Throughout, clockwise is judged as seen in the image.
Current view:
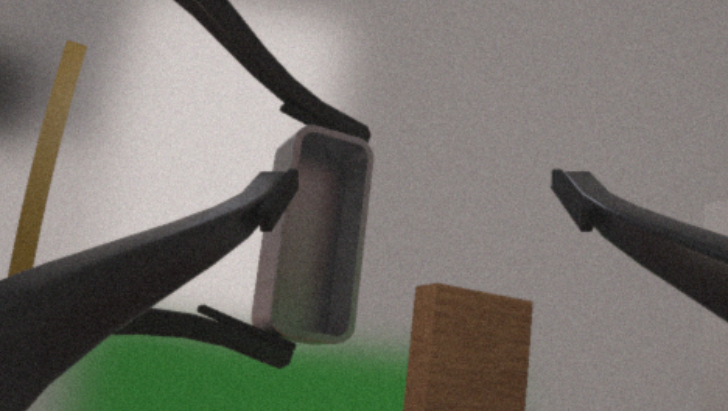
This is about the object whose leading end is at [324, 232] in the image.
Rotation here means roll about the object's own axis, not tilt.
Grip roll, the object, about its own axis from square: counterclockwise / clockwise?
Counterclockwise

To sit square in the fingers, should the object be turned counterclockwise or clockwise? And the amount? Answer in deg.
Clockwise, 13 degrees
